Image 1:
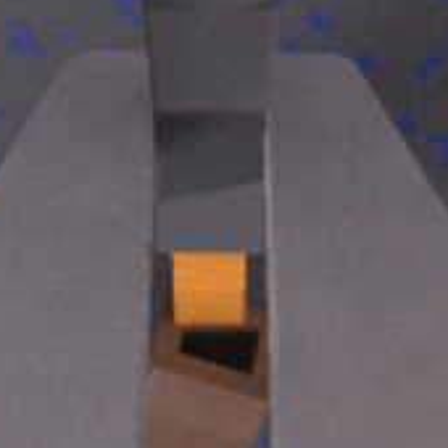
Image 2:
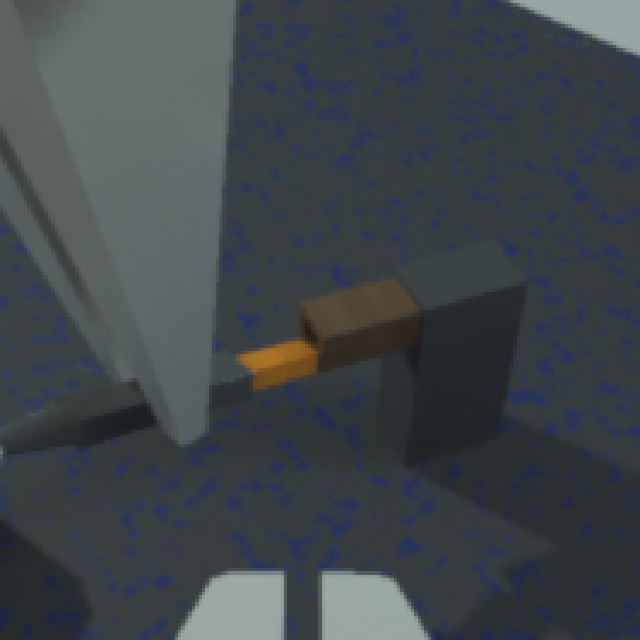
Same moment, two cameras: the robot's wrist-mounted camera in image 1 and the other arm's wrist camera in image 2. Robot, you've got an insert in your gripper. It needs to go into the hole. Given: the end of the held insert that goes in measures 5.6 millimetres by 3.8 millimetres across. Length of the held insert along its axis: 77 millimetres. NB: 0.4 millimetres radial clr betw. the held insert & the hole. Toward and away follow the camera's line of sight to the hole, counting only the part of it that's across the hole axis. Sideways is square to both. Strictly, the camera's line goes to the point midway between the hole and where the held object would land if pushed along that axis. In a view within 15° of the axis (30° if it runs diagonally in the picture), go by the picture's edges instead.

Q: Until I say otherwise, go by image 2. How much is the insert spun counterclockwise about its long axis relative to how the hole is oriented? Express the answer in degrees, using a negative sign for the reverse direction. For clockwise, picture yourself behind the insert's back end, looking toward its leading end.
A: 11
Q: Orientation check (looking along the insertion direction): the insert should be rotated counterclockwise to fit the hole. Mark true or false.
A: False
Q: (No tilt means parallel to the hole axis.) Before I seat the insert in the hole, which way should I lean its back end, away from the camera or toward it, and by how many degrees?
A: Away from the camera, by 16 degrees.
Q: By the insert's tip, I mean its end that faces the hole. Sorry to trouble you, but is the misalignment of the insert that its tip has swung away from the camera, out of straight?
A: Yes
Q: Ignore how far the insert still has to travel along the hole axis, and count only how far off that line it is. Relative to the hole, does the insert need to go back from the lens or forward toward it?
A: Forward toward the lens, 0.7 mm.
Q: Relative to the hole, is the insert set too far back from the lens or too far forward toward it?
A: Too far back from the lens, 0.7 mm.
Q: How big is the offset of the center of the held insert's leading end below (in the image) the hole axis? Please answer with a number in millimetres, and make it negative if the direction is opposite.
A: 2.9
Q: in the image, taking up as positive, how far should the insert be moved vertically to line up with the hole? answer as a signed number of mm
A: +2.9 mm
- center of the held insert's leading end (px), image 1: [209, 303]
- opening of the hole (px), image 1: [219, 341]
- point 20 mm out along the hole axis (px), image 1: [280, 199]
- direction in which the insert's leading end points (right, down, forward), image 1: [0.03, 0.62, 0.78]
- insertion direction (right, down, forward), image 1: [-0.19, 0.72, 0.67]
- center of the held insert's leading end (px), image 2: [308, 355]
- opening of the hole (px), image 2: [310, 337]
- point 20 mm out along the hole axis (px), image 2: [205, 366]
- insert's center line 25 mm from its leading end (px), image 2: [190, 389]
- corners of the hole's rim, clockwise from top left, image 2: [303, 316], [318, 339], [317, 359], [302, 336]
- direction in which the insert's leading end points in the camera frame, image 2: [0.82, -0.25, 0.52]
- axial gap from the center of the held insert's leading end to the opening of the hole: 1.0 mm
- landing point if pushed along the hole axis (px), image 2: [313, 354]
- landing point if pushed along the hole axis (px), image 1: [206, 310]
